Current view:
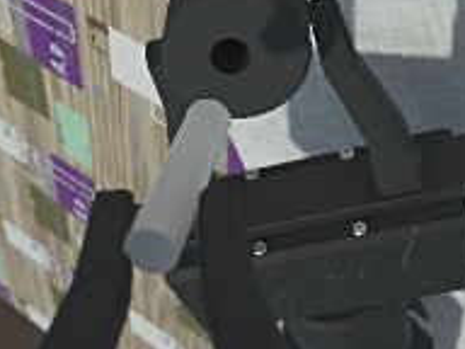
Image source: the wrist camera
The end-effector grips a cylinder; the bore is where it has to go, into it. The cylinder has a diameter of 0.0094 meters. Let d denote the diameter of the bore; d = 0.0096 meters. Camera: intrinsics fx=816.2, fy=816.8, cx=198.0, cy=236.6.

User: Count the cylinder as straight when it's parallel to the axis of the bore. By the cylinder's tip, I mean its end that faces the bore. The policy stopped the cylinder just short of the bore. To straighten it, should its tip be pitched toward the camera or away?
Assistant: Its tip should be pitched toward the camera.
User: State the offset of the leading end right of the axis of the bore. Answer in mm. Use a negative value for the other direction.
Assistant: -3.9
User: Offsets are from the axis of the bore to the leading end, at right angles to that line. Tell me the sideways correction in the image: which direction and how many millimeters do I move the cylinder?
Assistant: Right, 3.9 mm
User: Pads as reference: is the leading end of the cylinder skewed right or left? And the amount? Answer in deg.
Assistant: Right, 13°
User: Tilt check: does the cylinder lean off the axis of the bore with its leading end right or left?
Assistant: Right
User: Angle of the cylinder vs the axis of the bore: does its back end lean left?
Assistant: Yes
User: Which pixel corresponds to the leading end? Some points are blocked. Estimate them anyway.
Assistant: (209, 118)
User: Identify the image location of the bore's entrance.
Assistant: (230, 56)
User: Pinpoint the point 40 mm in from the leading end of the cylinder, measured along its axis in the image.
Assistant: (161, 228)
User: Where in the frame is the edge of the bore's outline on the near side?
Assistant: (231, 38)
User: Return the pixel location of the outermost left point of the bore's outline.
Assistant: (209, 55)
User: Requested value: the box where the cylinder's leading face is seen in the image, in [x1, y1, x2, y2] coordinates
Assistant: [187, 98, 230, 138]
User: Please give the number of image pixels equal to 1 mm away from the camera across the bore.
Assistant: 3.8
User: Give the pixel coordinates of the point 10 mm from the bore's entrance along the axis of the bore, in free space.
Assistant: (229, 78)
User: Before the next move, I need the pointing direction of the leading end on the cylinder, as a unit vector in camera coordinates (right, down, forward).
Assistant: [0.22, -0.59, 0.78]
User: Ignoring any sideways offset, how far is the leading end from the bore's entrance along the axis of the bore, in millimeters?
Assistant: 27.5 mm
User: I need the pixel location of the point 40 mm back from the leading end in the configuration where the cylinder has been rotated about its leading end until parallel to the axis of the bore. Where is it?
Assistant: (199, 245)
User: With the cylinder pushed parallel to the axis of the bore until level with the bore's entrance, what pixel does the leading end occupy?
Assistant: (213, 54)
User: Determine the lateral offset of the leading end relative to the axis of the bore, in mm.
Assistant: 3.9 mm
